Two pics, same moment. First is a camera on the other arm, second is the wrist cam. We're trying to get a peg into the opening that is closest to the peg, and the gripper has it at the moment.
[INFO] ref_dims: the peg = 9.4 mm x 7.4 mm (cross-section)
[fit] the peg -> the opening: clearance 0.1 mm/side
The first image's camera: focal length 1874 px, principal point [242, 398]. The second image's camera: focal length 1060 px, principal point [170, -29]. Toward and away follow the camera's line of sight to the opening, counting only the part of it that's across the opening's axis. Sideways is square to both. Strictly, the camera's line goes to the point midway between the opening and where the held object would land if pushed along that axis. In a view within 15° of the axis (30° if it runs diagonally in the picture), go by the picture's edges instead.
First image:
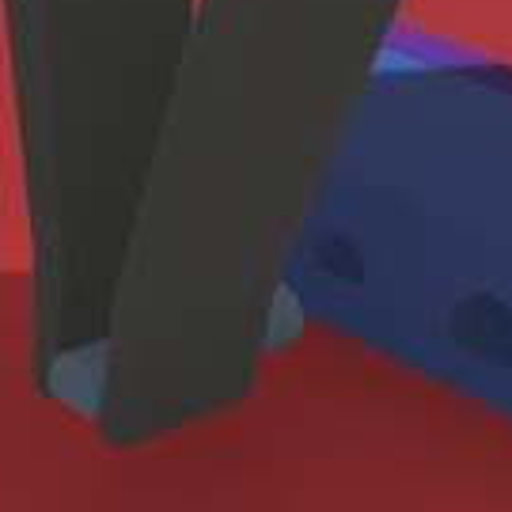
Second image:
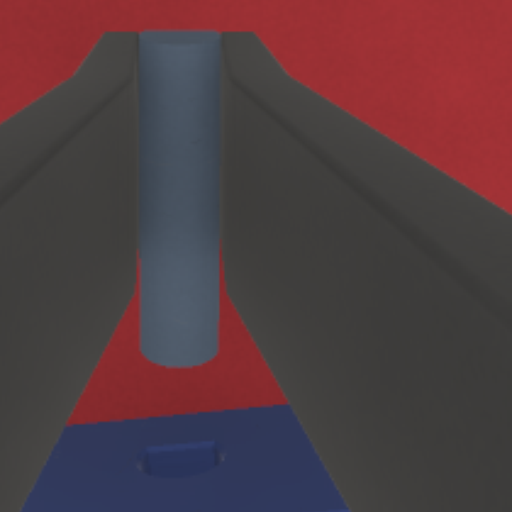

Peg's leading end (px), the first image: [279, 312]
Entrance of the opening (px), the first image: [336, 263]
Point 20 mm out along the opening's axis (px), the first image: [247, 324]
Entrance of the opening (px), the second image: [180, 456]
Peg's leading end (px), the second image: [179, 346]
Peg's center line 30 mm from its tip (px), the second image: [179, 105]
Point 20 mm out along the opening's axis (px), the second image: [163, 286]
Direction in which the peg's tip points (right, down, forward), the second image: [0.00, 0.99, 0.16]
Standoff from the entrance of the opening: 12 mm
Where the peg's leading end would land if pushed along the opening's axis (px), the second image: [188, 444]
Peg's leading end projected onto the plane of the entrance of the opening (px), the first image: [330, 277]
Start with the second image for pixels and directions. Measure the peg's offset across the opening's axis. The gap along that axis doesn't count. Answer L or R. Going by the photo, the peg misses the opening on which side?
R
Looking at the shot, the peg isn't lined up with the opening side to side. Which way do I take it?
Left
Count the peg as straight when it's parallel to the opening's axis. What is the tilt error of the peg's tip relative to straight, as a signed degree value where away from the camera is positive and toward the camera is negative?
+10°
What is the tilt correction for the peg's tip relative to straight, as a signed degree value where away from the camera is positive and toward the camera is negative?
-10°
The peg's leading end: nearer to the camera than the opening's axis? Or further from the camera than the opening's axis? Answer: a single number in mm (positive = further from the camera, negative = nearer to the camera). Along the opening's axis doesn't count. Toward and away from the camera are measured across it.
3
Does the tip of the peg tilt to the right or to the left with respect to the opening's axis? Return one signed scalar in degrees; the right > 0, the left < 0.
-5
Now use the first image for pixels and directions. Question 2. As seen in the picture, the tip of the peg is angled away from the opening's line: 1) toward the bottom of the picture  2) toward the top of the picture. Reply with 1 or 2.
1
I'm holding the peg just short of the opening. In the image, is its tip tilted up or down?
Down
